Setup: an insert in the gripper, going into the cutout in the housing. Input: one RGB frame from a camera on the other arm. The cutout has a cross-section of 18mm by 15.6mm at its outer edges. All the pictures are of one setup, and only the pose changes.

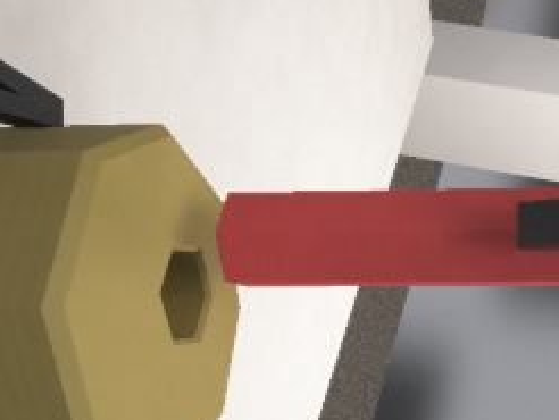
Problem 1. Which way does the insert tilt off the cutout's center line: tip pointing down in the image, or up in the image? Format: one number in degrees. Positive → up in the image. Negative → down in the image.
0
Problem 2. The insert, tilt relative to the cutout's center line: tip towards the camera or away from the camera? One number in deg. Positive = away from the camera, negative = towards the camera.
0
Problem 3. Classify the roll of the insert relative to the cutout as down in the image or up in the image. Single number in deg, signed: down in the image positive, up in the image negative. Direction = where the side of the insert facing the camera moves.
-3
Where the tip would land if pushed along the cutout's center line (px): (187,241)

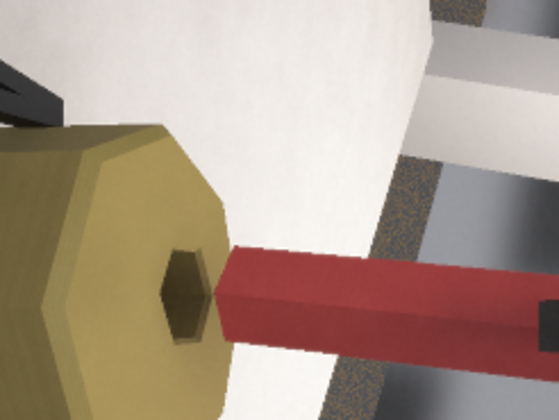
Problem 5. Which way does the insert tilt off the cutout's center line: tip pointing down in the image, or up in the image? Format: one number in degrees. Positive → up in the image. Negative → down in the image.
6
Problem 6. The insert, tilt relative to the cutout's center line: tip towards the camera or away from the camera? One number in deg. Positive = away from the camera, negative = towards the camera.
8
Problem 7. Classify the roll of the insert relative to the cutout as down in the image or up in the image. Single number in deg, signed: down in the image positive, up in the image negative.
0
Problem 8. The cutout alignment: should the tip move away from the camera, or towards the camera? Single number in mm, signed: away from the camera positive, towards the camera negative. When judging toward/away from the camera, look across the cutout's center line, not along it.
8
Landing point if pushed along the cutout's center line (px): (166,294)

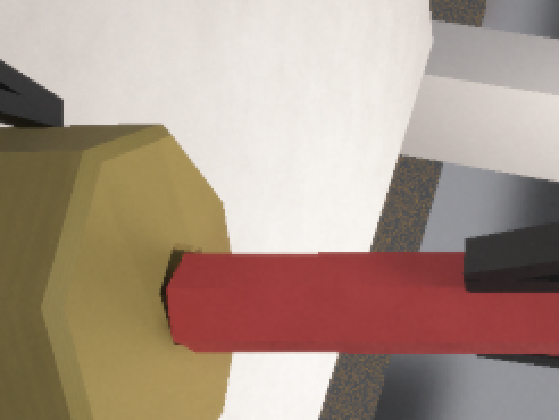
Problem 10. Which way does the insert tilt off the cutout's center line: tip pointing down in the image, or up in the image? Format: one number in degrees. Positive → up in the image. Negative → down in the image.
0
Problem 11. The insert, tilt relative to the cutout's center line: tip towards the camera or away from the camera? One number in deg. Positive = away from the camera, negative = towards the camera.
0
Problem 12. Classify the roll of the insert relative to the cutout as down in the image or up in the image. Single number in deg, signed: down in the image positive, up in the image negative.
-17
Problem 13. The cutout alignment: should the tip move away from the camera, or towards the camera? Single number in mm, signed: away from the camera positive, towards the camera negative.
1
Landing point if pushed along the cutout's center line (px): (184,303)

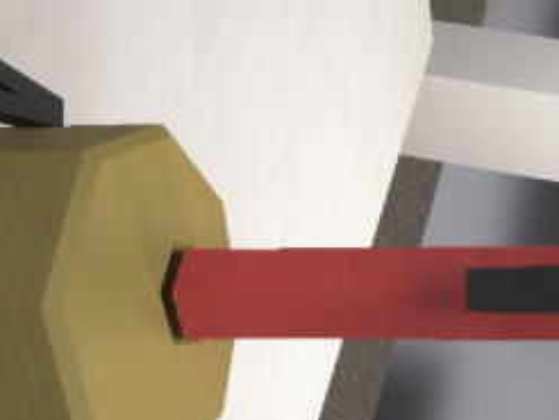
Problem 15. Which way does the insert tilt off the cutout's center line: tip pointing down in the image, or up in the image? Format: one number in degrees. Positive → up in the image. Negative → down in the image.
0
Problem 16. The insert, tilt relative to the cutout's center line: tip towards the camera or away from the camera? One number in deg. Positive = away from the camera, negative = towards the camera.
0
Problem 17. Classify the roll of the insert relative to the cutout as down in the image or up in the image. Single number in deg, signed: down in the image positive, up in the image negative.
0
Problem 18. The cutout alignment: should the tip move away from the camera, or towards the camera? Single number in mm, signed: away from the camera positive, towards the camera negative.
0
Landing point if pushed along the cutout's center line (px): (188,294)

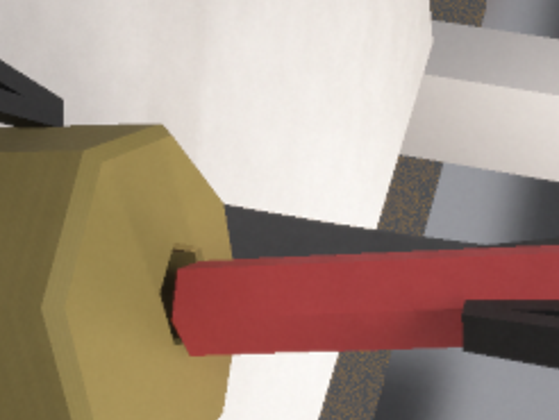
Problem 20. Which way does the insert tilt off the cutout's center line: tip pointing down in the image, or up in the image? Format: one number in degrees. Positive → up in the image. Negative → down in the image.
-2
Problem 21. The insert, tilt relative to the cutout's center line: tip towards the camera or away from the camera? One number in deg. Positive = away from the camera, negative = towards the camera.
0
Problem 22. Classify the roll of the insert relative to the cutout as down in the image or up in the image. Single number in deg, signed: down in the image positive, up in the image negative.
13
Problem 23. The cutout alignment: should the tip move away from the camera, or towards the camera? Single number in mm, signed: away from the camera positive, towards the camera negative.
-1
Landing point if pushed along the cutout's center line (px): (190,307)

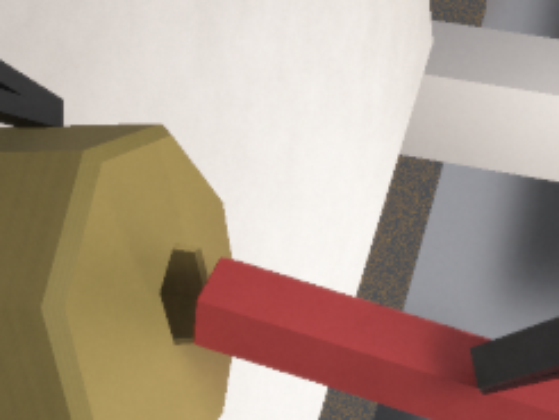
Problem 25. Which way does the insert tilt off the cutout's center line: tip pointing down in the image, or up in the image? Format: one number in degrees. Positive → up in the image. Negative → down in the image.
17
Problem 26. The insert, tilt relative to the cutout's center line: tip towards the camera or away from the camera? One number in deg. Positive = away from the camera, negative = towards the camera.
-3
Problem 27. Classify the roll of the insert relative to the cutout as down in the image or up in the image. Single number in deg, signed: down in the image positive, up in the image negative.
-1
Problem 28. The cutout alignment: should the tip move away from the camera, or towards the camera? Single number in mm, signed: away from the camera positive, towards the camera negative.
2
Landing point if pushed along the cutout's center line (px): (182,300)

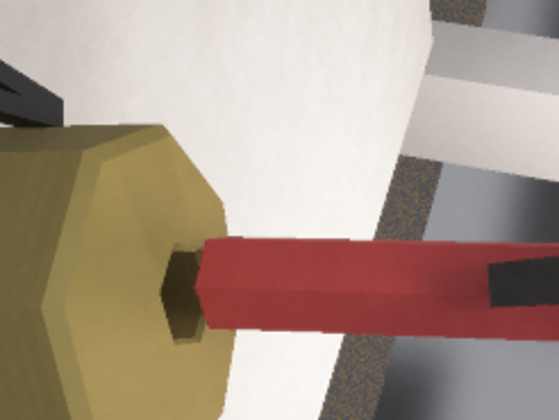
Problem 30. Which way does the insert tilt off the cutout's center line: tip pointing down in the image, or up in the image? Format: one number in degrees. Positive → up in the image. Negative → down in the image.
2
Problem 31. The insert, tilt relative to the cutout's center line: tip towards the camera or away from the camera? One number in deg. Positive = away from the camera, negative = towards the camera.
2
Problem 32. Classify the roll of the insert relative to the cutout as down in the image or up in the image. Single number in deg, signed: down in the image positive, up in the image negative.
8
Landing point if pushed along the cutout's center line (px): (188,281)

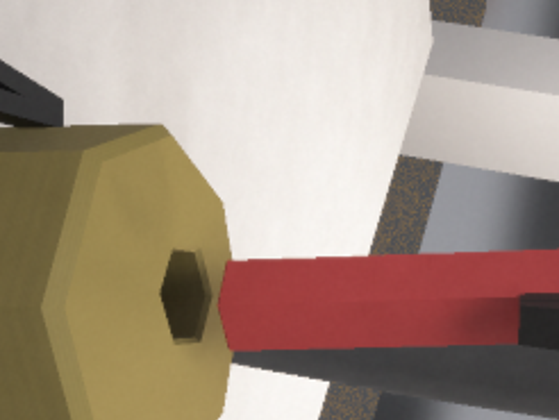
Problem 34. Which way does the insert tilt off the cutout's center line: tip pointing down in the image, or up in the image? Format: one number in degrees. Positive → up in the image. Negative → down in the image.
-2
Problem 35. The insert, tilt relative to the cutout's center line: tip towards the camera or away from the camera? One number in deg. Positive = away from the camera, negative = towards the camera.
-1
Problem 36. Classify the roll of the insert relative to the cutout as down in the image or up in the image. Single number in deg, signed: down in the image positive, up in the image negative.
0
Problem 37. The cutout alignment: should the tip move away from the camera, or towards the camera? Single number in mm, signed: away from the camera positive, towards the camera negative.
0
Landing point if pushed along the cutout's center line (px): (187,305)
